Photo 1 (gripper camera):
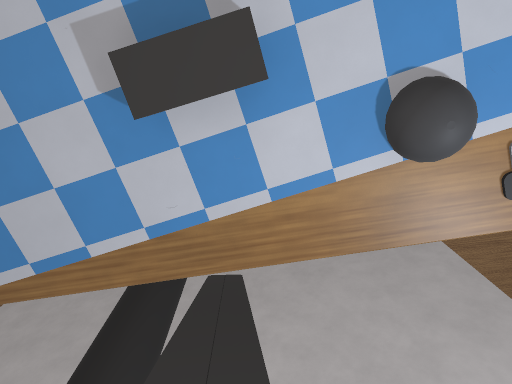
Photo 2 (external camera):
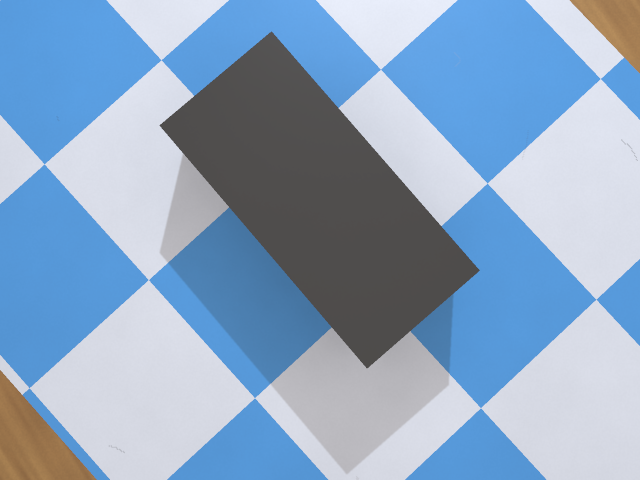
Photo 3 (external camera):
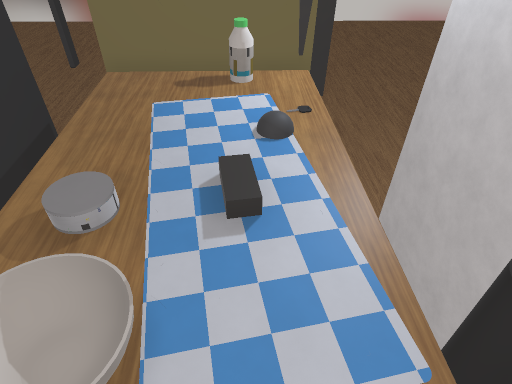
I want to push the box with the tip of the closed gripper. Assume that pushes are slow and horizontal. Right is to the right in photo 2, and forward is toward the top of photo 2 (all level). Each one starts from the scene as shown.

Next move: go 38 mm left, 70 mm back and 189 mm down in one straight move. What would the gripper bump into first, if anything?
The box

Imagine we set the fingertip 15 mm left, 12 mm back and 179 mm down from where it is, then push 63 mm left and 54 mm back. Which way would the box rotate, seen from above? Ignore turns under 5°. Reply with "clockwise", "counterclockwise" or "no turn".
counterclockwise

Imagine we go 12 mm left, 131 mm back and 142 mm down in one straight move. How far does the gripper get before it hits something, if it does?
All the way

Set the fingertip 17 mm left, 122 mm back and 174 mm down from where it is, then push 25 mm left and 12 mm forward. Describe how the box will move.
It slides, and turns clockwise by about 15° (seen from above).

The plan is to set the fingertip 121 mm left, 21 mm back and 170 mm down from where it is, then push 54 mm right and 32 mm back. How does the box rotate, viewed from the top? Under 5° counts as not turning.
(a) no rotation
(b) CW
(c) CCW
a

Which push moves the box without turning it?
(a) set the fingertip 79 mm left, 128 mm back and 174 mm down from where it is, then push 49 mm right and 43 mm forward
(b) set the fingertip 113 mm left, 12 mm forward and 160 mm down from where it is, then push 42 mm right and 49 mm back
(b)
